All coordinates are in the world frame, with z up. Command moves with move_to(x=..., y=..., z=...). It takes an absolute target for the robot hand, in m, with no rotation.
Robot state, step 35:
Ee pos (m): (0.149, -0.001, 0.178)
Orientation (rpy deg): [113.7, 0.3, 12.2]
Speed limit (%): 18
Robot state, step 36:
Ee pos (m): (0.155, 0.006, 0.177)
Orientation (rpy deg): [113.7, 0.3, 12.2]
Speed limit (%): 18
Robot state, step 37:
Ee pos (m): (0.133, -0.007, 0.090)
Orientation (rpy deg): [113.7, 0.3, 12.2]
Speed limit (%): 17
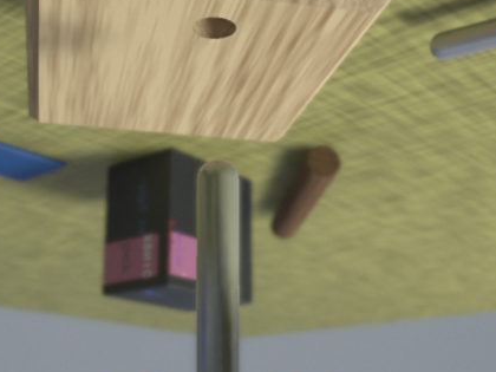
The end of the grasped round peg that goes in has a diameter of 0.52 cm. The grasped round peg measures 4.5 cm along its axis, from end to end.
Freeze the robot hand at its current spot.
move_to(x=0.133, y=-0.007, z=0.090)
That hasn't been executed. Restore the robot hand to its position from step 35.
move_to(x=0.149, y=-0.001, z=0.178)
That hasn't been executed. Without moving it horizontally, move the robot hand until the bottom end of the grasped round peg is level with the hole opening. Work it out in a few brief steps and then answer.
Now at (0.133, -0.007, 0.090)
Move by (0.000, 0.000, -0.018)
x: 0.133 + 0.000 = 0.133
y: -0.007 + 0.000 = -0.007
z: 0.090 - 0.018 = 0.072
=> move_to(x=0.133, y=-0.007, z=0.072)
